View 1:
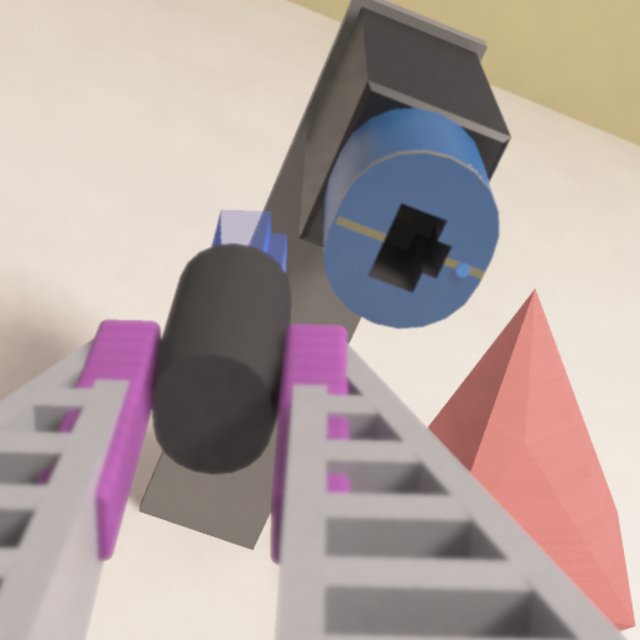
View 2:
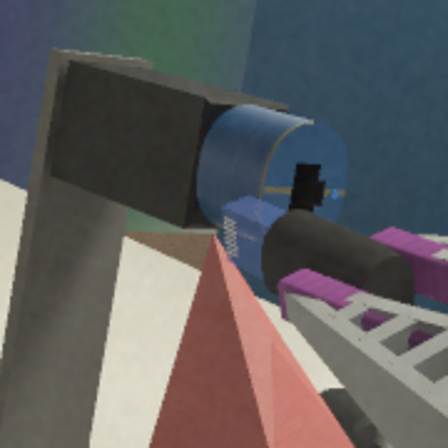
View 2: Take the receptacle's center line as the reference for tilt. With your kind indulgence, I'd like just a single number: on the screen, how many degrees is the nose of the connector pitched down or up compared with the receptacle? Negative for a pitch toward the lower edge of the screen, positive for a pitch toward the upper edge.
+3°
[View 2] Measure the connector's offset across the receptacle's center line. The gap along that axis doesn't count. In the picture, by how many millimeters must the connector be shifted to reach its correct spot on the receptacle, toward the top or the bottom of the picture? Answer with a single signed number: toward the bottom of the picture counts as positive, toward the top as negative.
-10.8 mm
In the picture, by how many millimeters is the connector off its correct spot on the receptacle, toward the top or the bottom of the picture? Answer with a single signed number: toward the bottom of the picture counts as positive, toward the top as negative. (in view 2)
+10.8 mm
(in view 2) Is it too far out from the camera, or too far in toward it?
Too far in toward the camera, 19.5 mm.
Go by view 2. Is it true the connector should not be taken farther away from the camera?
No
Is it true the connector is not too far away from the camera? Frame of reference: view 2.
Yes
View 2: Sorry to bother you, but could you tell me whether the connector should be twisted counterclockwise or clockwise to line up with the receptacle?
Clockwise
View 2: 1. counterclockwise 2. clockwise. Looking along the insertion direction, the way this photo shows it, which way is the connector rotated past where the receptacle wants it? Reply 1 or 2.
1
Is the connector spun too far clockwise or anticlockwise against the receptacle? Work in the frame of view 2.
anticlockwise
